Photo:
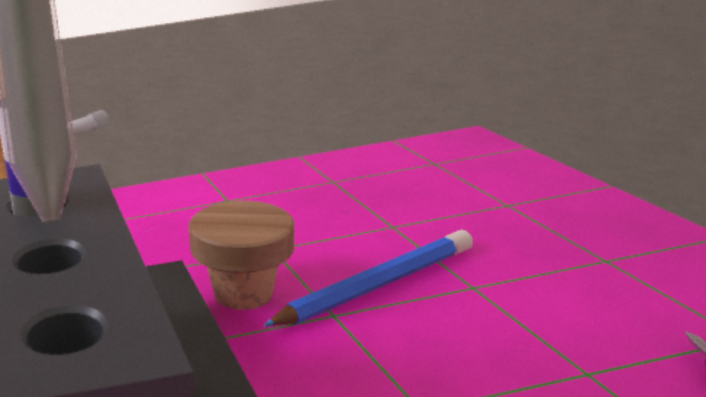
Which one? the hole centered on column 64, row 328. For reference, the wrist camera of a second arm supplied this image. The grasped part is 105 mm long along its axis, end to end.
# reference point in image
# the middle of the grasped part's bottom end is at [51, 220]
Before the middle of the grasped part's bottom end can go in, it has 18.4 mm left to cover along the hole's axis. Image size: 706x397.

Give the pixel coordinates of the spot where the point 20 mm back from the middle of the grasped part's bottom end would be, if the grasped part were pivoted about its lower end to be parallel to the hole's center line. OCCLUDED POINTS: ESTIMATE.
[39, 136]

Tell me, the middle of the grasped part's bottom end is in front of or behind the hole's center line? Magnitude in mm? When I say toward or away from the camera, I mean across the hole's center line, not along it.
15.7 mm behind

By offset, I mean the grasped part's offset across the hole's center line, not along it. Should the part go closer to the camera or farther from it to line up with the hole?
Closer

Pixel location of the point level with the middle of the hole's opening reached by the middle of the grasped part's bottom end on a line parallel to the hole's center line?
[61, 291]

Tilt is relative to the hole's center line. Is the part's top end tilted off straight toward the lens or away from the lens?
Away from the lens, 30 degrees.

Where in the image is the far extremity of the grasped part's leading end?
[51, 221]
